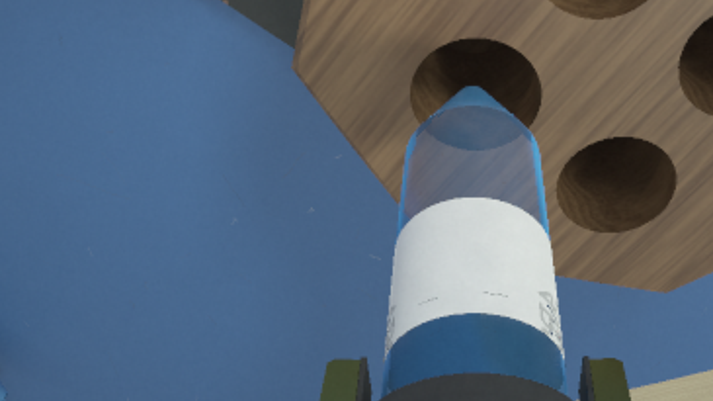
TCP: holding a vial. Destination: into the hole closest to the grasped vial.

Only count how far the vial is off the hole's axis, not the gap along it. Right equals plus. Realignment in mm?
0.8 mm

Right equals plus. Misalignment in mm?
-0.8 mm
